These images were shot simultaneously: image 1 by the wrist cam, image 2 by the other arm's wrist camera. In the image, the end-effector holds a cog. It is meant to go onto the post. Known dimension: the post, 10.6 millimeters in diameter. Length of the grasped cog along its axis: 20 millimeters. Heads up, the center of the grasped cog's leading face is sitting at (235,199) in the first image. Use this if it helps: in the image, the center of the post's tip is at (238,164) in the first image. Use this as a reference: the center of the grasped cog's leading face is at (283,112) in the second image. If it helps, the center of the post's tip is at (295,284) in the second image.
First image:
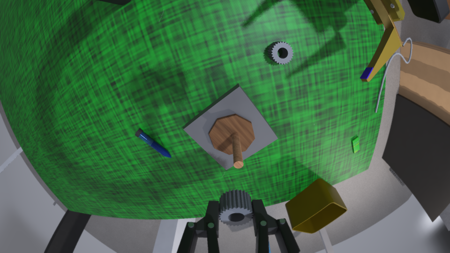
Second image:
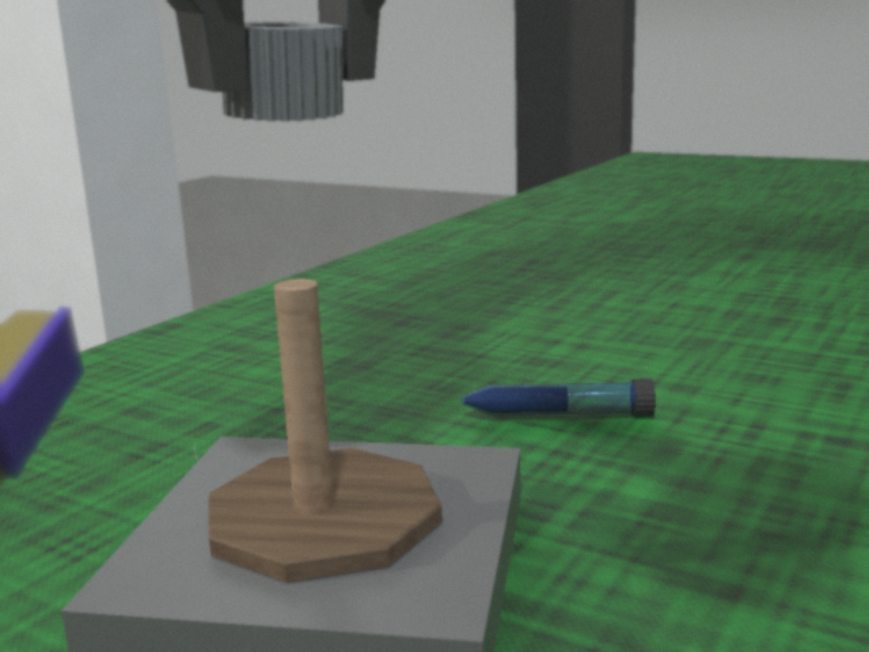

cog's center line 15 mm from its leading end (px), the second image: (281,49)
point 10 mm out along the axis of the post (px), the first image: (239,171)
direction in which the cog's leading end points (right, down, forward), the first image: [0.00, -0.39, 0.92]

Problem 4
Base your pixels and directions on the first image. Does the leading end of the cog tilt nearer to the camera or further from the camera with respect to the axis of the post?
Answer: further

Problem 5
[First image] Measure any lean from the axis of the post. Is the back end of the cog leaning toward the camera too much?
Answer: Yes
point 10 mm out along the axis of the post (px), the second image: (292,245)
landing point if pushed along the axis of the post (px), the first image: (233,169)
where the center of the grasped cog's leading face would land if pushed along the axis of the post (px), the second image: (297,275)
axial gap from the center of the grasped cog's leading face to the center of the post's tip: 41.3 mm
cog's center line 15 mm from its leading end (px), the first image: (235,212)

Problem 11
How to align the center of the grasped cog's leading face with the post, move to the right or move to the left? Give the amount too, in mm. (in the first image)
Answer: 6.2 mm right

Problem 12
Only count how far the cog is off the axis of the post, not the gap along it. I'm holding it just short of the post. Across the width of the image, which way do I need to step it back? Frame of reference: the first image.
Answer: To the right.

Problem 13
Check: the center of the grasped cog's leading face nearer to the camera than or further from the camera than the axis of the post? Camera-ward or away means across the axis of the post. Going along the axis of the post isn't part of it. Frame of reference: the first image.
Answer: further

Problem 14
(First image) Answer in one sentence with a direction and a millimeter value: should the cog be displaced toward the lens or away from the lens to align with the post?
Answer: It should be displaced 6.8 mm toward the lens.

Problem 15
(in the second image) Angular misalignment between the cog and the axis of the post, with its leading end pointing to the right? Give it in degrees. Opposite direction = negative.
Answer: -2

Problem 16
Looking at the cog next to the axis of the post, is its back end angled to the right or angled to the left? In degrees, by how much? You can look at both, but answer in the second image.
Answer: 2° right
